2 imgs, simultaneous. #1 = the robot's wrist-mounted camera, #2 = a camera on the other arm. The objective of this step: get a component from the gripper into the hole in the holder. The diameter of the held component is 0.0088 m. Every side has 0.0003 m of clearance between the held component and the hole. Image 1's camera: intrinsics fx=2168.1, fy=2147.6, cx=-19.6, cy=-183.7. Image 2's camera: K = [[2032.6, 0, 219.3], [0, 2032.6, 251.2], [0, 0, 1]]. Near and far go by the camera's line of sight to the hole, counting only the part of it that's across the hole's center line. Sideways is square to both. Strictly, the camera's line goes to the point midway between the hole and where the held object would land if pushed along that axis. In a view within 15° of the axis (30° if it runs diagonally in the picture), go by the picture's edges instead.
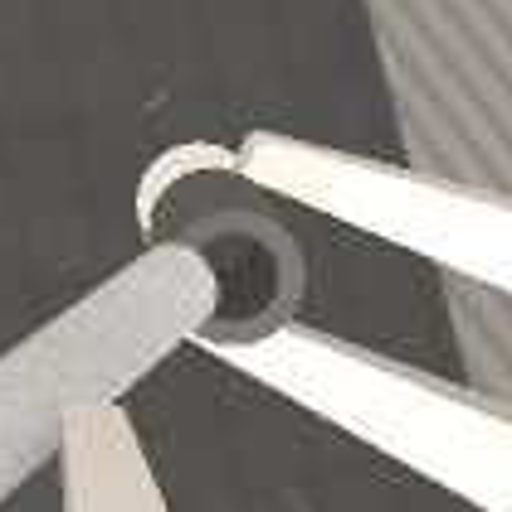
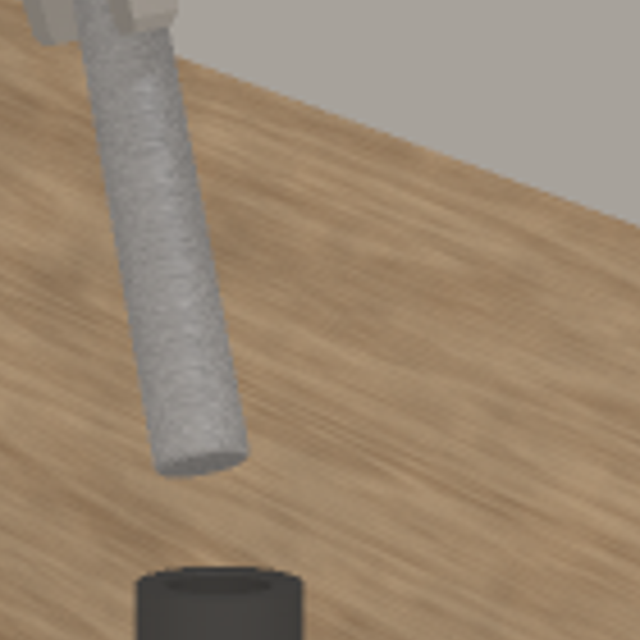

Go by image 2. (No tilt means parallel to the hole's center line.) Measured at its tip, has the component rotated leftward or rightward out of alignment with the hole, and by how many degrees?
Rightward, 10°
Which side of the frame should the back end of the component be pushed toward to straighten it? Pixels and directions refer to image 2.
Right
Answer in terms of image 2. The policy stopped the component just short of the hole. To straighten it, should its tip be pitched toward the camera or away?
Its tip should be pitched away from the camera.
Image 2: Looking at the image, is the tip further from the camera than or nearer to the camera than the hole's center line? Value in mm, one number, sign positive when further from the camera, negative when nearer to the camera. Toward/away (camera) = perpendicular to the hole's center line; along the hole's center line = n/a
7.1
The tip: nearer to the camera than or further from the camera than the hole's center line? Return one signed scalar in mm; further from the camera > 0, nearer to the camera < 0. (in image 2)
7.1
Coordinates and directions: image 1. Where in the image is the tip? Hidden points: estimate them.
(176, 286)
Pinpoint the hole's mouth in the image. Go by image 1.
(234, 278)
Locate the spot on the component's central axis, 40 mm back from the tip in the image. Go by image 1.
(25, 406)
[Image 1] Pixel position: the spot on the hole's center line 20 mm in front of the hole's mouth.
(261, 333)
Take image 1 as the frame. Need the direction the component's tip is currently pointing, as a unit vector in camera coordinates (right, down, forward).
[0.40, -0.05, 0.92]
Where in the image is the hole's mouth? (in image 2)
(219, 582)
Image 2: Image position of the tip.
(203, 465)
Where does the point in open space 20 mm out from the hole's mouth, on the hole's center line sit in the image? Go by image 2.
(219, 354)
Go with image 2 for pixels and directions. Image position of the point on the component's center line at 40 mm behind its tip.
(130, 68)
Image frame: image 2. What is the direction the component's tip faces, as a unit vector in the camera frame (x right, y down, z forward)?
[0.18, 0.93, -0.33]
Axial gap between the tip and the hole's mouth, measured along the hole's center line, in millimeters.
9.3 mm
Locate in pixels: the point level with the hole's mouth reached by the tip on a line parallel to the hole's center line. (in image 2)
(203, 566)
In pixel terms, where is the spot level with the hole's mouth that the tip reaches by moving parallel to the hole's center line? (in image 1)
(167, 262)
